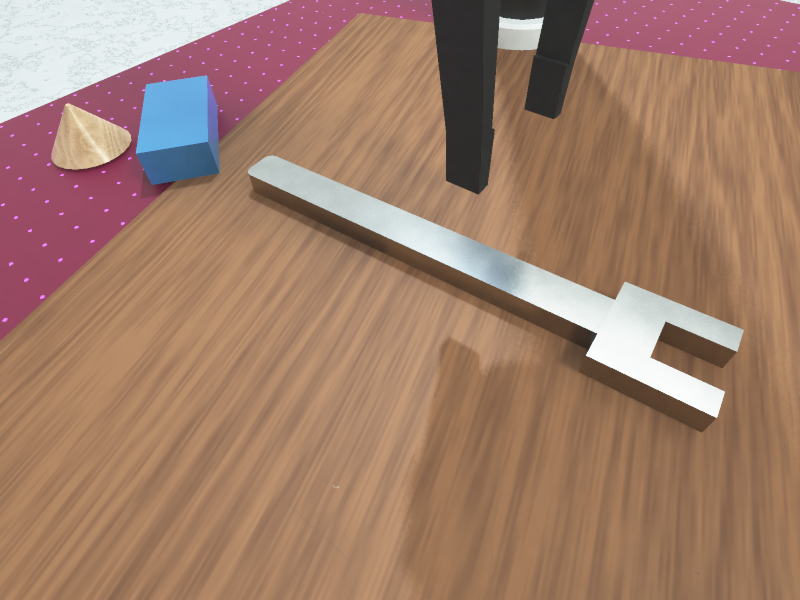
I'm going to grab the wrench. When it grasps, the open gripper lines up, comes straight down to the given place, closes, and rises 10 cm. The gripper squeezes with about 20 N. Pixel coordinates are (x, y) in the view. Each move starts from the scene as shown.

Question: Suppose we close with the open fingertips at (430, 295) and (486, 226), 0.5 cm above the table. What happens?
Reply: It's held firmly, and lifts cleanly.

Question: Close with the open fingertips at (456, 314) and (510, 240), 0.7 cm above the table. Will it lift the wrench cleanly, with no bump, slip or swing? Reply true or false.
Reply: true

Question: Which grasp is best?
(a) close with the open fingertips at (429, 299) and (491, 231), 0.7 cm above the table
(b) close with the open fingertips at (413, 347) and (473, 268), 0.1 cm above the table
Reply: (a)
